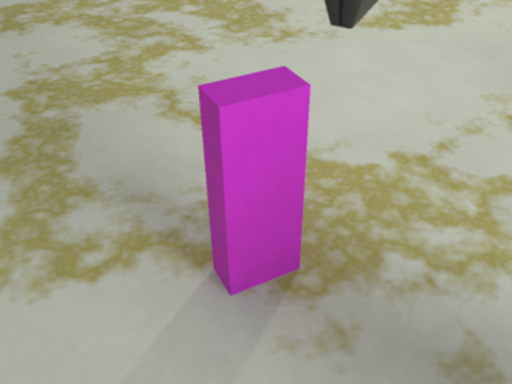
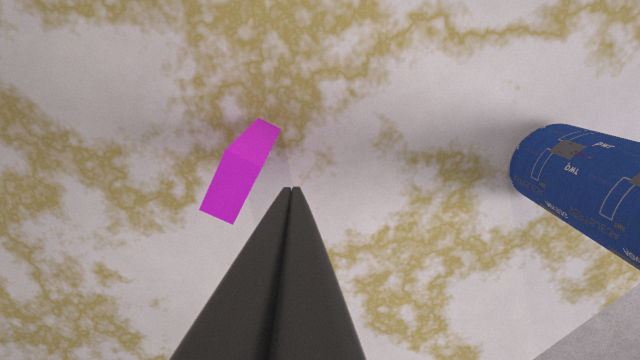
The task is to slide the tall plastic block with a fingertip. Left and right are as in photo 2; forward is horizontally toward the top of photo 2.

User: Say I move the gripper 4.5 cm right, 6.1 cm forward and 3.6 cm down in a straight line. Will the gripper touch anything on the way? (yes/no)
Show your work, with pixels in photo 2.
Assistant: Path of the gripper's tip: (293, 206) to (410, 26)
Height above the table: 10.7 cm to 7.1 cm
Nothing is in the way.
Answer: no
